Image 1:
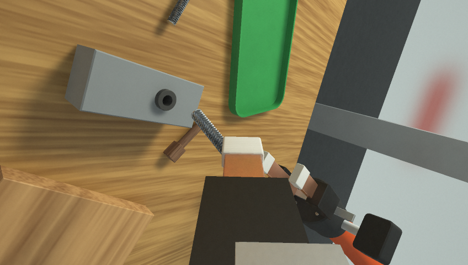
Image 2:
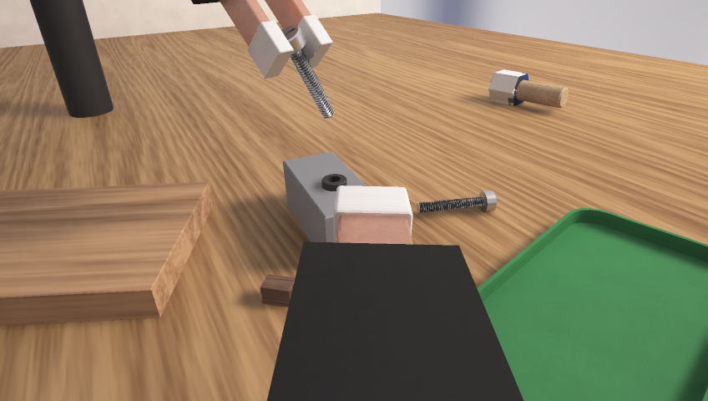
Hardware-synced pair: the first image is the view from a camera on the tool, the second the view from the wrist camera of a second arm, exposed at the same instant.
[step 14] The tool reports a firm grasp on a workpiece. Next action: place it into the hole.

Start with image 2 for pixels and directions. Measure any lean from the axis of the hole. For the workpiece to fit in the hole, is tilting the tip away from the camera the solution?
No

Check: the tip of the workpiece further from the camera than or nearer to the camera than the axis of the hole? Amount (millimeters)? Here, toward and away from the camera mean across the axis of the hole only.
5 mm further
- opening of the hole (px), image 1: (167, 100)
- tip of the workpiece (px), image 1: (195, 113)
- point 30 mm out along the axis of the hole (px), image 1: (190, 110)
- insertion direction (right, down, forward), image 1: [-0.70, -0.30, 0.65]
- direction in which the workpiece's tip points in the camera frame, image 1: [-0.61, -0.70, 0.37]
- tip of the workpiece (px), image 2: (329, 114)
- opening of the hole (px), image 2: (334, 179)
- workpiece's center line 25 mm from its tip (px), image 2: (311, 81)
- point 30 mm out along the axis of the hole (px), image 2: (331, 134)
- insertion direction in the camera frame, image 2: [0.03, 0.88, 0.48]
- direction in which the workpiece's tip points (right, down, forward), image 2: [0.35, 0.59, 0.73]
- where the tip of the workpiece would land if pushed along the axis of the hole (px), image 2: (332, 176)
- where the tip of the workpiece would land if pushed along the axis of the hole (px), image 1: (162, 98)
